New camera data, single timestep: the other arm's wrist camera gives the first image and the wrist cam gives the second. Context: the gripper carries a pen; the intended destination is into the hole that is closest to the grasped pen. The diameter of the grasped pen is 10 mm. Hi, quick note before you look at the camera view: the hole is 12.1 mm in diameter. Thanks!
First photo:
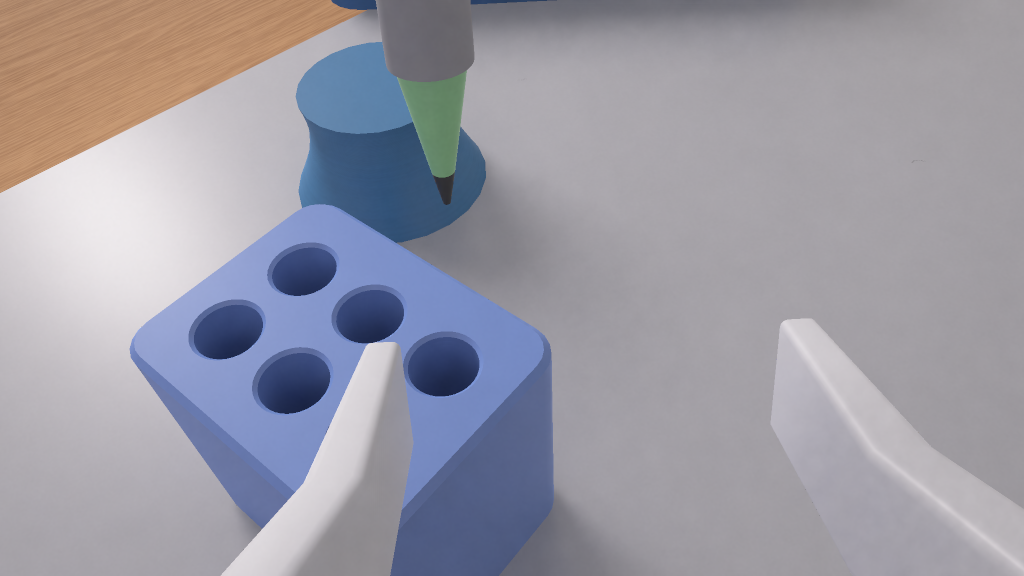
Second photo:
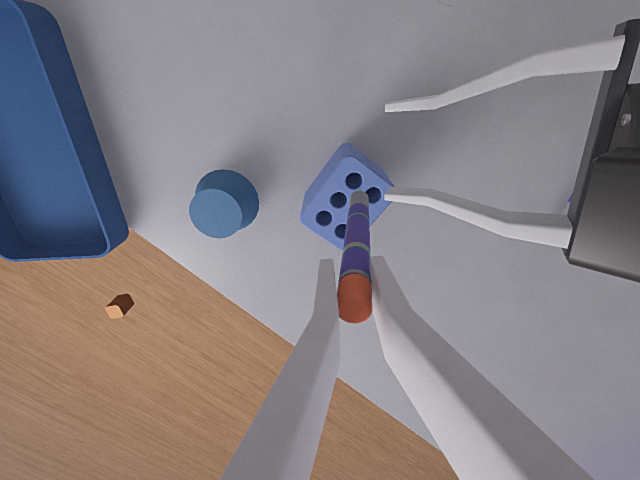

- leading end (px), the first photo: (447, 202)
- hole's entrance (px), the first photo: (443, 363)
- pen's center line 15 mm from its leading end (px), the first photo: (435, 100)
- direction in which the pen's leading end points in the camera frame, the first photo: [0.04, 0.73, 0.69]
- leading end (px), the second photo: (359, 189)
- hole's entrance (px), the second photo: (354, 181)
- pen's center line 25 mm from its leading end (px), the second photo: (359, 202)
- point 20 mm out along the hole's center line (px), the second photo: (356, 189)
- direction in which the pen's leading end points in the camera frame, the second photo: [0.13, -0.42, 0.90]
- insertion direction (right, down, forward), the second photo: [0.02, -0.43, 0.91]
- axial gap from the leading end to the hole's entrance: 37.1 mm
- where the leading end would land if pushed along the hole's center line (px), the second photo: (354, 174)
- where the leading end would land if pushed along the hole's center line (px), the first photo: (471, 364)
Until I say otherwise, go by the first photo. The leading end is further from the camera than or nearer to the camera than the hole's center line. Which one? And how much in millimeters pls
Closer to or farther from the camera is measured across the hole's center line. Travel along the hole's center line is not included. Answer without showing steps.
nearer, 1.3 mm
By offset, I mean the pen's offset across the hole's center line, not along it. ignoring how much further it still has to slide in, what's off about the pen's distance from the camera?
it's too close
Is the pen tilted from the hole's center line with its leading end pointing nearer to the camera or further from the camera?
nearer
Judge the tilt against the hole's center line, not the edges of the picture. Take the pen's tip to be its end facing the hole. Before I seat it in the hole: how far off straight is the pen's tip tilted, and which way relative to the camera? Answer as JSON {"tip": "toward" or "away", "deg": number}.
{"tip": "toward", "deg": 6}
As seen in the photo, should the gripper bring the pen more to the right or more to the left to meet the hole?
It should bring it more to the left.
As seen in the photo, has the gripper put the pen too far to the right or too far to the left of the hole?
It has put it too far to the right.
